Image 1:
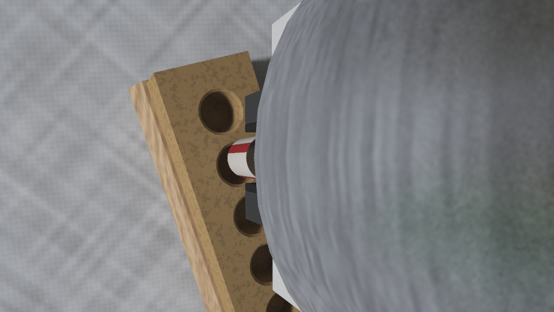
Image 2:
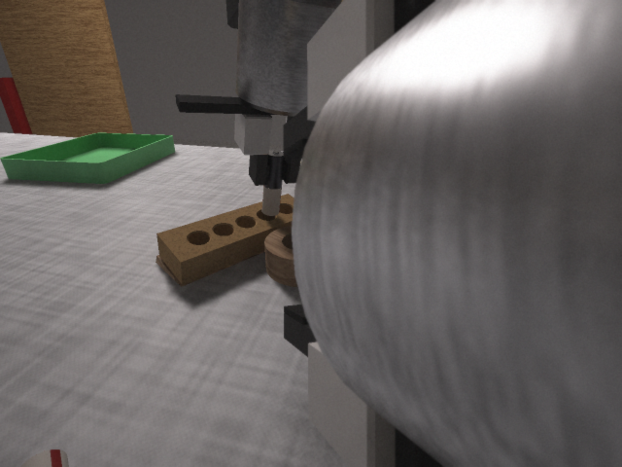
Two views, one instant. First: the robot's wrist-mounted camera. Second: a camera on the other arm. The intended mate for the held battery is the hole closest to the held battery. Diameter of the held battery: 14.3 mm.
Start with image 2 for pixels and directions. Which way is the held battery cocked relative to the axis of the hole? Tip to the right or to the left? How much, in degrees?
1° right
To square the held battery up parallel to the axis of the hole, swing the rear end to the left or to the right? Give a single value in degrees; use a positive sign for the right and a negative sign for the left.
+1
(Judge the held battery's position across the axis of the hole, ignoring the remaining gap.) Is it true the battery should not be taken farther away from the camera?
No
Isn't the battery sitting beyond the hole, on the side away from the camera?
No
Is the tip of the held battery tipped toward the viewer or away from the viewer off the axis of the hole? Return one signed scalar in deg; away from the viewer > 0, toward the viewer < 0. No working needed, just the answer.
-4
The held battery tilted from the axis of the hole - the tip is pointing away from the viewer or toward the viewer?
Toward
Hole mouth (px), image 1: (238, 164)
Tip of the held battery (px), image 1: (246, 157)
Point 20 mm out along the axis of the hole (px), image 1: (259, 165)
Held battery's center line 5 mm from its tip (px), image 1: (250, 157)
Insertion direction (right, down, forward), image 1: [-0.42, 0.00, 0.91]
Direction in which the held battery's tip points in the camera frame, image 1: [-0.36, 0.00, 0.93]
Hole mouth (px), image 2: (266, 214)
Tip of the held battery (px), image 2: (270, 211)
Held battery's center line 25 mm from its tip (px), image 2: (272, 184)
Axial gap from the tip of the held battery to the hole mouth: 4 mm
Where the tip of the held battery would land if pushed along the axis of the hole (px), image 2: (270, 215)
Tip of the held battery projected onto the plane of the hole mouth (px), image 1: (242, 157)
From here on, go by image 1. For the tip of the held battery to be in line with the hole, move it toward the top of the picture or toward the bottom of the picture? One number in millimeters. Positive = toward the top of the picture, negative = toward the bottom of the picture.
-2
